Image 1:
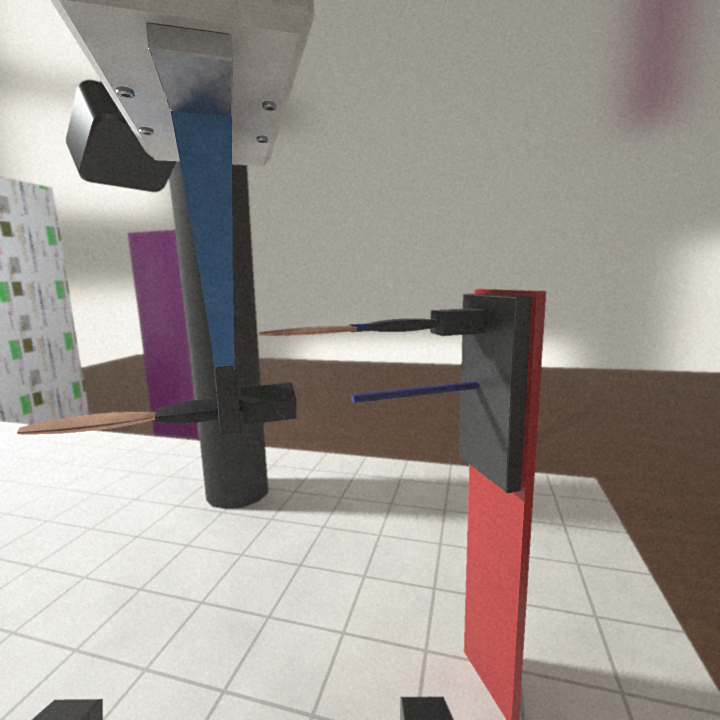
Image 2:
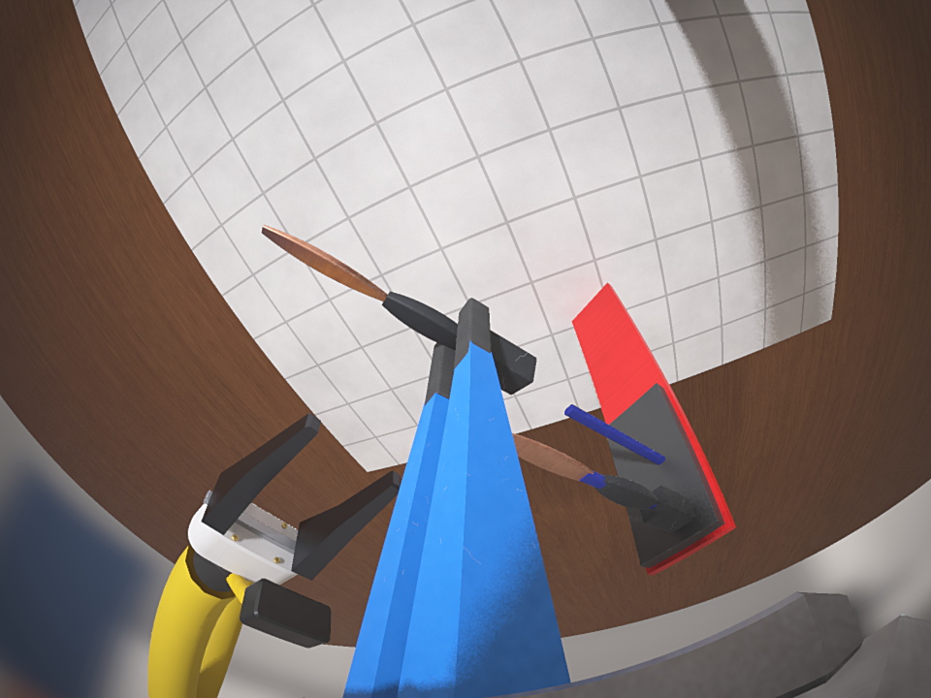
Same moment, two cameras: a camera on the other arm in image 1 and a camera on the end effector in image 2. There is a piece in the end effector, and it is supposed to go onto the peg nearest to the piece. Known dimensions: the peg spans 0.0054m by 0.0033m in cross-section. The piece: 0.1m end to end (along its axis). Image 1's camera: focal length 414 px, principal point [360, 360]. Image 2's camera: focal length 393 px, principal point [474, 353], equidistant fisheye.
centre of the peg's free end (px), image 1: [352, 398]
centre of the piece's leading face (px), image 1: [294, 400]
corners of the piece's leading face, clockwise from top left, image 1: [291, 381], [296, 399], [296, 419], [292, 401]
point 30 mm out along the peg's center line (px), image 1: [283, 406]
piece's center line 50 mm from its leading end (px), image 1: [168, 414]
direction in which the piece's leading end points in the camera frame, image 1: [0.96, -0.08, 0.28]
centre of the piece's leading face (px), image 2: [524, 376]
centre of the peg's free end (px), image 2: [568, 409]
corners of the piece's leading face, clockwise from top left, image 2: [515, 371], [537, 357], [533, 382], [510, 396]
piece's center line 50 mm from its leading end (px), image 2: [397, 304]
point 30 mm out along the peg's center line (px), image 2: [506, 375]
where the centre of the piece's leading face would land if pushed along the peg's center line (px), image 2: [575, 406]
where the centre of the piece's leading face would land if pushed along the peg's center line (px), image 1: [350, 394]

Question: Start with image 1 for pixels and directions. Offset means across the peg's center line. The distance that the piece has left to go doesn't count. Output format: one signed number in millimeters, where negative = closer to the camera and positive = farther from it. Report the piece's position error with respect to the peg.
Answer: 3.1

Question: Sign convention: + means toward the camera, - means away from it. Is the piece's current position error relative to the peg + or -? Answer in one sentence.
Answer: The error is -.

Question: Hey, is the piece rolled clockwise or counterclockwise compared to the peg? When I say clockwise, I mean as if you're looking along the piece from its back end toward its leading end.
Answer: clockwise

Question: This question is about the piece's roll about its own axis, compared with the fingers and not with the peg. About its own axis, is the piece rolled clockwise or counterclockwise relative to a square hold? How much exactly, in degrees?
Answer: clockwise, 21°

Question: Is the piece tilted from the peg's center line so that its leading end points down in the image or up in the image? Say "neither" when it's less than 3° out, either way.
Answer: neither

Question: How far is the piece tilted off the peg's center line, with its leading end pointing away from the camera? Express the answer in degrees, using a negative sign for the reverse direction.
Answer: 0

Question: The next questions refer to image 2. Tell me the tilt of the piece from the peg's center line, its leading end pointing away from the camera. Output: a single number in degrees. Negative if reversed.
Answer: 0
